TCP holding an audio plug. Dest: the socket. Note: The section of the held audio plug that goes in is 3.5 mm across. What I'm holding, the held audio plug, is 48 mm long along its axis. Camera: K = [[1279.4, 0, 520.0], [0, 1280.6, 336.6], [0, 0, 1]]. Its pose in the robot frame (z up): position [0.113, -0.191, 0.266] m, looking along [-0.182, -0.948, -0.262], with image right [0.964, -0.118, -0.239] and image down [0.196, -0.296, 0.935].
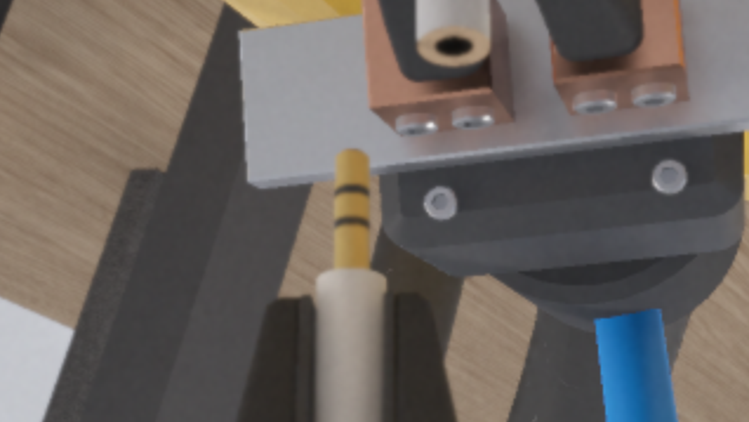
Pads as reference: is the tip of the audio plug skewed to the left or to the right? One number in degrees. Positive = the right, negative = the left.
0
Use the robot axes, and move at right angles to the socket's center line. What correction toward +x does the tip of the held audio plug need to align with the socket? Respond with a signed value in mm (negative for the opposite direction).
11.5
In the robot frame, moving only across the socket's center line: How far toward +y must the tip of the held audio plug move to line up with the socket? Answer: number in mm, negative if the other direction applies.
7.6
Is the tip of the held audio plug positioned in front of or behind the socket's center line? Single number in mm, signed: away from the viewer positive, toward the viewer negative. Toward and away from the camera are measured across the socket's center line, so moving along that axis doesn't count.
9.9
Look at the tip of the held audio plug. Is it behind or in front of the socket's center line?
behind
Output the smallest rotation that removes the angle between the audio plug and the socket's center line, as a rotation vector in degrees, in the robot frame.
[0, 0, 0]
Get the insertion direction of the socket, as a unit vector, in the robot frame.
[-0.28, -0.02, -0.96]
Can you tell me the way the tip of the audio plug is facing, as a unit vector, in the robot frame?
[-0.28, -0.02, -0.96]
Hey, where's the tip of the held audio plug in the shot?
(352, 153)
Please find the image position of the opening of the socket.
(453, 46)
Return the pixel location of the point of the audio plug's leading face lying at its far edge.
(353, 159)
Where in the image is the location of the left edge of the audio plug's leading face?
(340, 153)
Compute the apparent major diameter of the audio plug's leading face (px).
24 px
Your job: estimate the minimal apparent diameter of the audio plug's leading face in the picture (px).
11 px
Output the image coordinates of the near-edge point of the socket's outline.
(454, 35)
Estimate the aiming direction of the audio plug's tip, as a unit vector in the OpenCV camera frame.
[-0.04, -0.95, 0.32]
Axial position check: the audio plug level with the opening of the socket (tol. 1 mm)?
no
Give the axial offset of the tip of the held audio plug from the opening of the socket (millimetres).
6.7 mm
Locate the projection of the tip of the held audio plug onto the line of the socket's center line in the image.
(455, 107)
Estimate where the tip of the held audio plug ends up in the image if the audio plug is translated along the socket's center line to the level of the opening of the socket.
(352, 96)
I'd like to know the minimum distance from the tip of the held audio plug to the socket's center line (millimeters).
14.2 mm
